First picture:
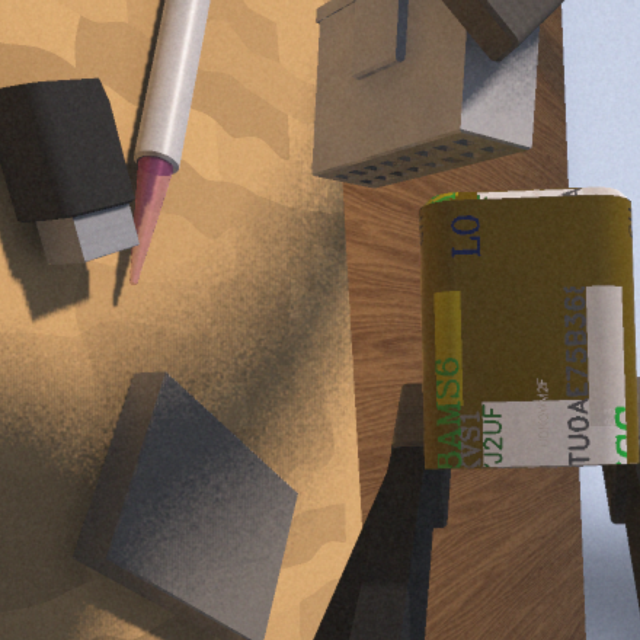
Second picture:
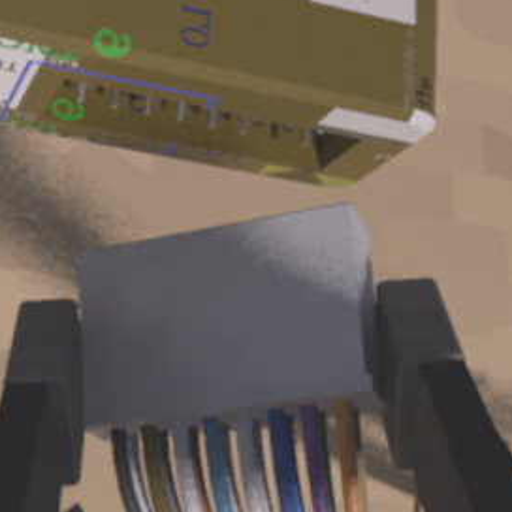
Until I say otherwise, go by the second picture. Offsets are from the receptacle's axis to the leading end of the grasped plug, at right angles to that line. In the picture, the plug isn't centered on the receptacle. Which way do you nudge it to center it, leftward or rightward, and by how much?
Leftward, 3.5 mm

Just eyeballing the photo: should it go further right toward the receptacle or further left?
It should go further left.

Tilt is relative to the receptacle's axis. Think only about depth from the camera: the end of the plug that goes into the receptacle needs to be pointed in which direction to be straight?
Toward the camera

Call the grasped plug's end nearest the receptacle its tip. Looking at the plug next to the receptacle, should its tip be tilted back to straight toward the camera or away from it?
Its tip should be tilted back toward the camera.

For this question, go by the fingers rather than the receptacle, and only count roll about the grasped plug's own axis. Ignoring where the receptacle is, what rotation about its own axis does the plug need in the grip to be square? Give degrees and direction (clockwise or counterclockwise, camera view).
18° clockwise

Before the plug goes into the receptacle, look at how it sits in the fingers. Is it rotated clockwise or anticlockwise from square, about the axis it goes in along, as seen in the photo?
It's rotated anticlockwise from square.

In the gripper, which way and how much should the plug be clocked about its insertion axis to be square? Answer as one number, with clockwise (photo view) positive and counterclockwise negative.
18°

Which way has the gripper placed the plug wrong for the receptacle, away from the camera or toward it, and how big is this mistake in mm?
Away from the camera, 16.0 mm.

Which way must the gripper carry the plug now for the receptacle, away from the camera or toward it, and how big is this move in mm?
Toward the camera, 16.0 mm.

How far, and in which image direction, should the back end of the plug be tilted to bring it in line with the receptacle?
6° to the left

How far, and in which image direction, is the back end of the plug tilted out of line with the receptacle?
6° to the right

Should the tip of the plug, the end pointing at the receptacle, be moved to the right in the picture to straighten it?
Yes

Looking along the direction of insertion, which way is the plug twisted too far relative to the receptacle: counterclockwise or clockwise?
counterclockwise

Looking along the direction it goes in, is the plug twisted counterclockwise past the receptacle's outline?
Yes.

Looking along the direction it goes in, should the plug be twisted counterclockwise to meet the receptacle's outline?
No.
